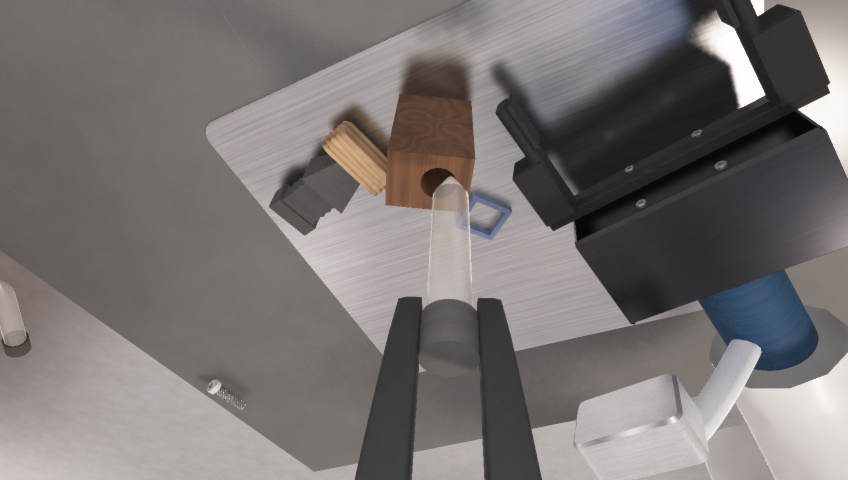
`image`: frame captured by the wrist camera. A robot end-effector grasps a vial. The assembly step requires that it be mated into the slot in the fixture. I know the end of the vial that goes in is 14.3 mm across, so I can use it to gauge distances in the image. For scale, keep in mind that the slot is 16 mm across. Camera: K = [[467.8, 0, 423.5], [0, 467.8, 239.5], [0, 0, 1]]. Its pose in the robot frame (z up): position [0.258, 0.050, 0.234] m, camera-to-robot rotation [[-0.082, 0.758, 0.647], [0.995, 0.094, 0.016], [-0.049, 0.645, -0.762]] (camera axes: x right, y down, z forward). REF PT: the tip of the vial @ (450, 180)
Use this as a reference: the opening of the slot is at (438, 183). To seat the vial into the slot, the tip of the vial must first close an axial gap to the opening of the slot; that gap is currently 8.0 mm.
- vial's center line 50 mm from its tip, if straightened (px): (450, 261)
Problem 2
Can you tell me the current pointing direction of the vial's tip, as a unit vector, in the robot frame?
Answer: [-0.02, 0.00, -1.00]
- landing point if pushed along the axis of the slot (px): (450, 169)
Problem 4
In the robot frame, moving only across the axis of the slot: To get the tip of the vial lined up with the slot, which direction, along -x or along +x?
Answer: +x
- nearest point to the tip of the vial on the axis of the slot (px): (437, 193)
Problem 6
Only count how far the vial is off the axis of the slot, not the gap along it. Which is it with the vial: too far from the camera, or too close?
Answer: Too close to the camera, 7.2 mm.
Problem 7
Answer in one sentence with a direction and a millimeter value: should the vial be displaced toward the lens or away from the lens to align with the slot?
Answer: It should be displaced 7.2 mm away from the lens.
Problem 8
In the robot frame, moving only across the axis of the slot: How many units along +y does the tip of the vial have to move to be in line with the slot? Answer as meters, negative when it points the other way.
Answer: -0.0046
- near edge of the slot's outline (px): (438, 167)
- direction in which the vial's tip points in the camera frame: [0.05, -0.66, 0.75]
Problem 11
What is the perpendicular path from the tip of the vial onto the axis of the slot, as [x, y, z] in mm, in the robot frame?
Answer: [7.6, -4.6, 0.0]
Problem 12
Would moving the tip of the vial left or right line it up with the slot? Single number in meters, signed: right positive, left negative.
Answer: -0.0053
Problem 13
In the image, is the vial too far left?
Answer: No
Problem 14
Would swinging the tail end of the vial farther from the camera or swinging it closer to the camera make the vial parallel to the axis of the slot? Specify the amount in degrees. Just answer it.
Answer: closer, 1 degree
